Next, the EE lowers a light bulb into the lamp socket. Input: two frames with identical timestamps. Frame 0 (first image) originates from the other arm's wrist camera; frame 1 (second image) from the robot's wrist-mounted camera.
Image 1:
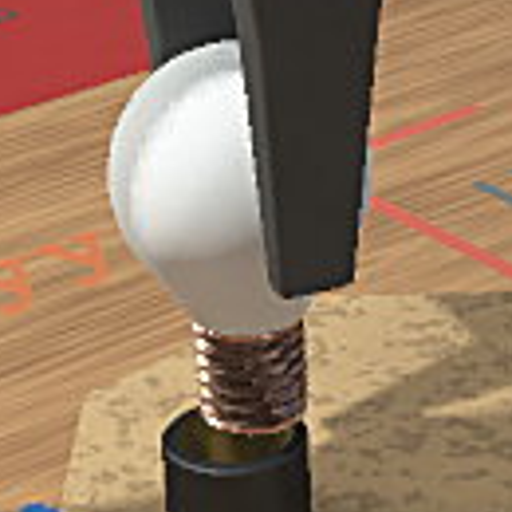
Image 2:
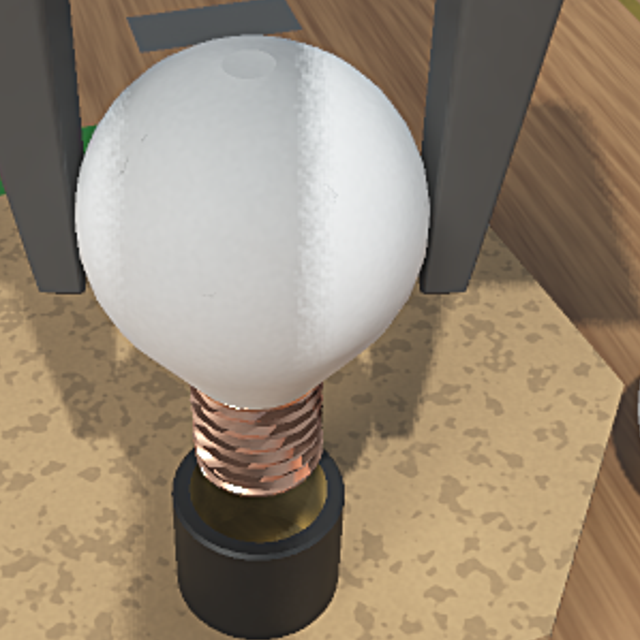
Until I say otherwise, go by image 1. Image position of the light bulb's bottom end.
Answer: (254, 410)
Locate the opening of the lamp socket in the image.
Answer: (234, 433)
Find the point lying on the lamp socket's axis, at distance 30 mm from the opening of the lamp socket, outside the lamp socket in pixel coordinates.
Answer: (220, 217)
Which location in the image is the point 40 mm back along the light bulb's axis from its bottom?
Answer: (237, 115)
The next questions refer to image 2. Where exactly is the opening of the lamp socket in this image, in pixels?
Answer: (258, 486)
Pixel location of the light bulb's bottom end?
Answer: (258, 450)
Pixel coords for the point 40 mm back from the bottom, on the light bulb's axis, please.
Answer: (250, 145)
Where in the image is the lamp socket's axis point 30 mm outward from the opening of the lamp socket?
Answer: (259, 277)
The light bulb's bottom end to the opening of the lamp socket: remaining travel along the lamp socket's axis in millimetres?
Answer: 2.6 mm
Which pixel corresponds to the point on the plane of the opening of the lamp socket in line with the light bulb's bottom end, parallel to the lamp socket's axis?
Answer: (258, 466)
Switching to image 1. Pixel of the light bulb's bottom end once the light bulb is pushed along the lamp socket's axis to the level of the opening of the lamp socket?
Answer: (255, 428)
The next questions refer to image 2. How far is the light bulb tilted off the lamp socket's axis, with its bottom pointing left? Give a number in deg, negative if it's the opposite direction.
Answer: -1
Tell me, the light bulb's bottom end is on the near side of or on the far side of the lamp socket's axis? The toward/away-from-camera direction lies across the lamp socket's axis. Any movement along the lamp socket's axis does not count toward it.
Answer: far side
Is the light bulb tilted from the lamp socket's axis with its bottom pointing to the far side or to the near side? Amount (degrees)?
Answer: 0°
